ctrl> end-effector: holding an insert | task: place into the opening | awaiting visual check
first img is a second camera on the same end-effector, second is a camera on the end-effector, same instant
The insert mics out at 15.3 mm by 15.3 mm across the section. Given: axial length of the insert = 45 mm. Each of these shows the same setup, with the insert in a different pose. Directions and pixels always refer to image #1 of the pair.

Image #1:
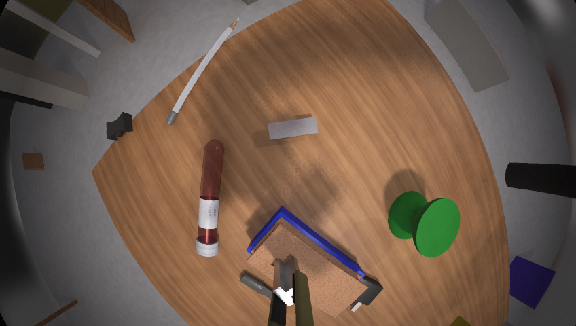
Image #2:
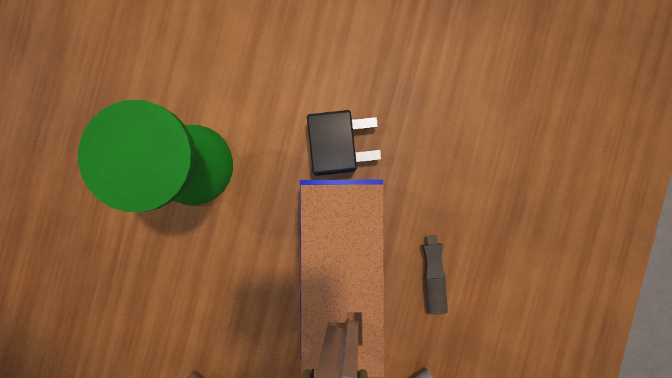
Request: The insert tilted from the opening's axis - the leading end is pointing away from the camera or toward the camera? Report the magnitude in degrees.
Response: Away, 4 degrees
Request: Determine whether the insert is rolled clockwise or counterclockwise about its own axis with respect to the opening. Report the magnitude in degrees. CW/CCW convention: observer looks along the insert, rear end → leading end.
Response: Clockwise, 11 degrees
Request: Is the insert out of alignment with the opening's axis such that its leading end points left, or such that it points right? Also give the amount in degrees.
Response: Left, 3 degrees
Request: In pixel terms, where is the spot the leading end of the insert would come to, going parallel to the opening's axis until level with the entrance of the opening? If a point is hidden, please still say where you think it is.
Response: (287, 261)
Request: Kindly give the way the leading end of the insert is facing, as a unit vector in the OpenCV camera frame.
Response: [-0.06, 0.06, 1.00]
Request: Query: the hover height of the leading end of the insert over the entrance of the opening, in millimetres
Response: 3.1 mm

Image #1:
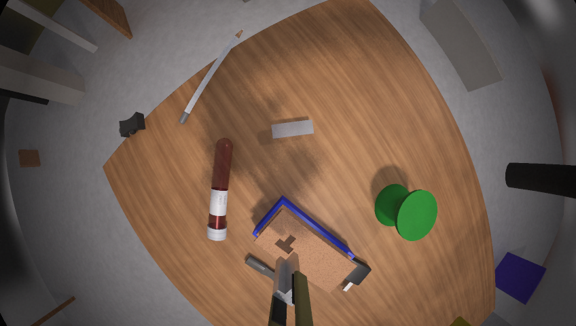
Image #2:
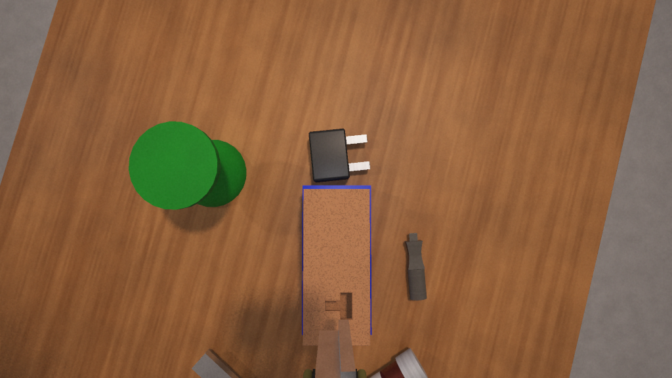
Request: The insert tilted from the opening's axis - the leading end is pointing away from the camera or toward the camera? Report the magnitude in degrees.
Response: Toward, 1 degree
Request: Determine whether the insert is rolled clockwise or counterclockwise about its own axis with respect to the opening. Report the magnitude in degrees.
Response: 0 degrees
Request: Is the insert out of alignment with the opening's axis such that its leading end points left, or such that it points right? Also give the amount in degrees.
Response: Right, 1 degree
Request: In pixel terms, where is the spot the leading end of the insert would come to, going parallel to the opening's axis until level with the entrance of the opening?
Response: (288, 241)
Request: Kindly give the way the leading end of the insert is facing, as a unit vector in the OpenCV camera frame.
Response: [-0.02, -0.04, 1.00]
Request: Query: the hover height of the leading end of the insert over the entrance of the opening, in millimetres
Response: 38.2 mm
